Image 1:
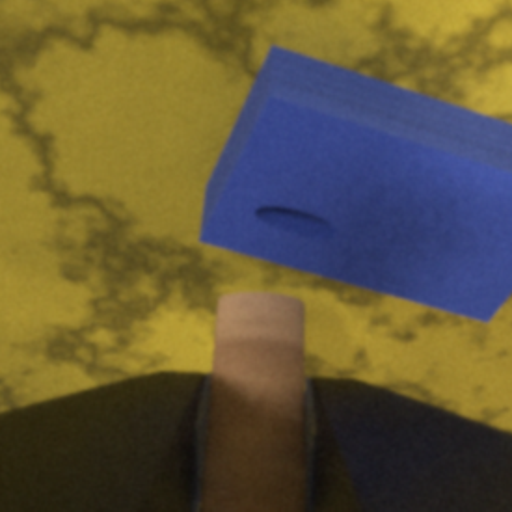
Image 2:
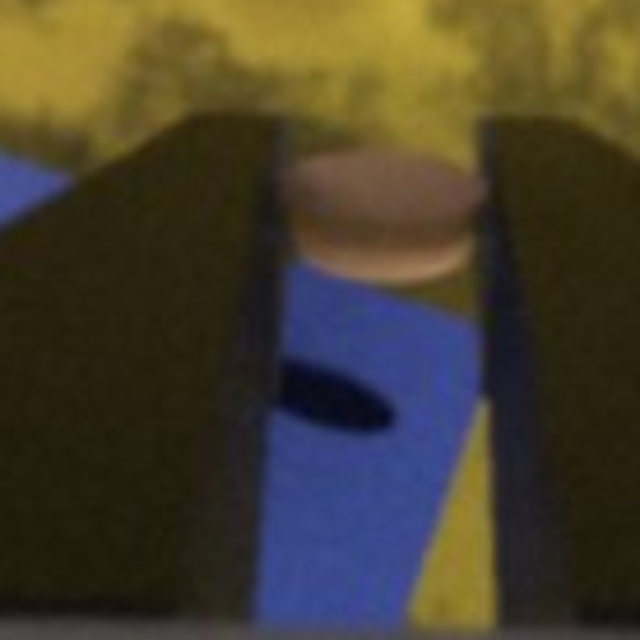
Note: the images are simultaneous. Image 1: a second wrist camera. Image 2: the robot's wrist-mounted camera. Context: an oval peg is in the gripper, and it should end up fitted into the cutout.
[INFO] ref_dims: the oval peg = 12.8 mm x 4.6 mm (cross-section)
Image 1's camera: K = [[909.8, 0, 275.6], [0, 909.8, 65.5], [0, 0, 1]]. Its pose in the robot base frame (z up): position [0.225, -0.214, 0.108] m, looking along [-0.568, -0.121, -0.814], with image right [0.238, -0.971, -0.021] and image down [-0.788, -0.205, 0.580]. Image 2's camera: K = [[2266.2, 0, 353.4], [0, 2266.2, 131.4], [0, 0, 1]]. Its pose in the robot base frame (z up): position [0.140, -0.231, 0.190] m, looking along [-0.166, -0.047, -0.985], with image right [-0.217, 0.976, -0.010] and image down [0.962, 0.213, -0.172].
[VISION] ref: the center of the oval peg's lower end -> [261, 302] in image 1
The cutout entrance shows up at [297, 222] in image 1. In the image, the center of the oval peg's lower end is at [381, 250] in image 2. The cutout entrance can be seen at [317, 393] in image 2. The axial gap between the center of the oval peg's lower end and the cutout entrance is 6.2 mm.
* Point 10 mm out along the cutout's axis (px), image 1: [297, 275]
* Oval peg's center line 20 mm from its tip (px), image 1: [256, 423]
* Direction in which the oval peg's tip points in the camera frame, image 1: [0.02, -0.57, 0.82]
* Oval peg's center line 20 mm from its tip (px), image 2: [381, 217]
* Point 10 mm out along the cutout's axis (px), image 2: [314, 385]
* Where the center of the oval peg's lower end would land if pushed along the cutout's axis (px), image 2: [381, 260]
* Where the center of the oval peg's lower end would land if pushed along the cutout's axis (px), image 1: [262, 270]
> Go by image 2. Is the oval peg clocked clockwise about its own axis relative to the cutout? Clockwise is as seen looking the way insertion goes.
No
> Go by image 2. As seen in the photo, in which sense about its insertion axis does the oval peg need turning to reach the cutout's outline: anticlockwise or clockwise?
clockwise
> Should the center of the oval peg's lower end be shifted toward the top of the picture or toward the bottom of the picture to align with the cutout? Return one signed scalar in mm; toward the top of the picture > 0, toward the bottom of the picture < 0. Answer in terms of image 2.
-10.4
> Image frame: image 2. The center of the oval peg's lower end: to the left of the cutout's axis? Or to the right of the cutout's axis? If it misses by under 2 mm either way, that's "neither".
Right
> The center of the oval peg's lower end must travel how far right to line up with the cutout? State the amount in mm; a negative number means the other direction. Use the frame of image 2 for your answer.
-5.0
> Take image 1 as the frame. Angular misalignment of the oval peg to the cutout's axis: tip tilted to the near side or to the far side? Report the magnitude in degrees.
0°
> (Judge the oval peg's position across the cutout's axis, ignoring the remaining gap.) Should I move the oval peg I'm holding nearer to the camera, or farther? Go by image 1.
I should move it nearer.
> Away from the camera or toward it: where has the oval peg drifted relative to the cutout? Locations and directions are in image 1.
Away from it
